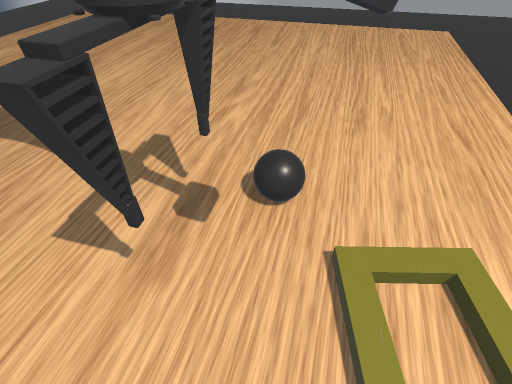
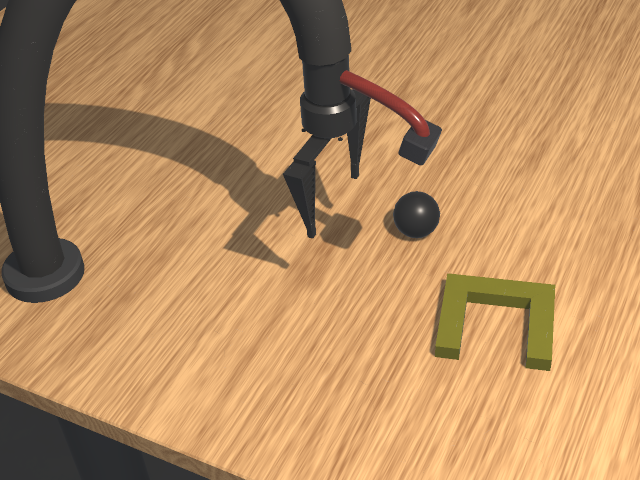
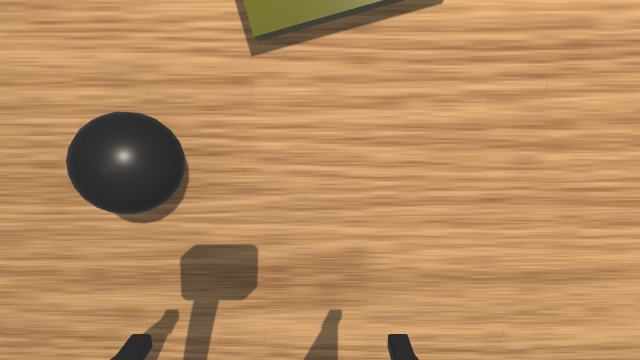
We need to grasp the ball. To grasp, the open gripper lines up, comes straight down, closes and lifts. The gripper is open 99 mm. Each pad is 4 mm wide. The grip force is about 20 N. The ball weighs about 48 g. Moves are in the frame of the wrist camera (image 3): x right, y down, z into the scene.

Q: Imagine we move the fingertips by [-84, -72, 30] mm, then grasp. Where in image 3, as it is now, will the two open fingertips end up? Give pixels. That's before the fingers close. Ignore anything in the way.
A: [17, 171] and [211, 171]

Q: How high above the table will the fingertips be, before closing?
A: 33 mm

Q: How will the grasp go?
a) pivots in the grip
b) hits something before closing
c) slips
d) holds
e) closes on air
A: d

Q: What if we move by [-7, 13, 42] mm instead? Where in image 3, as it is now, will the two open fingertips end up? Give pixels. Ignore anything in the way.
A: [178, 327] and [359, 327]

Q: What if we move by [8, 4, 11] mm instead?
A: [183, 336] and [400, 336]

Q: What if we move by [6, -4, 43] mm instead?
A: [202, 295] and [382, 295]
